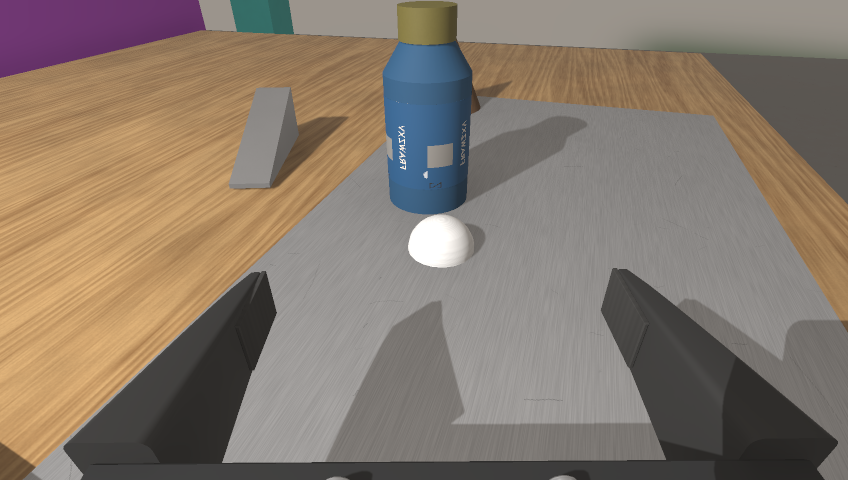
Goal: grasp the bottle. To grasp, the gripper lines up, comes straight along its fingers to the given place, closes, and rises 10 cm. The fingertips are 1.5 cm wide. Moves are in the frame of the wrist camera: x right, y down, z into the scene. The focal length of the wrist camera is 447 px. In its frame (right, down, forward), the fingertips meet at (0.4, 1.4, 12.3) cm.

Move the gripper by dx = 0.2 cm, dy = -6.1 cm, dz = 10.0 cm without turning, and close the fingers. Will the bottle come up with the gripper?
No.

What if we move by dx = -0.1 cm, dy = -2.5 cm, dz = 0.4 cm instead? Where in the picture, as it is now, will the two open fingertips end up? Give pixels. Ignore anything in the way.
(271, 203) and (594, 200)

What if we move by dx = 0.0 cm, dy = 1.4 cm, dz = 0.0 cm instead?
(272, 344) and (605, 342)
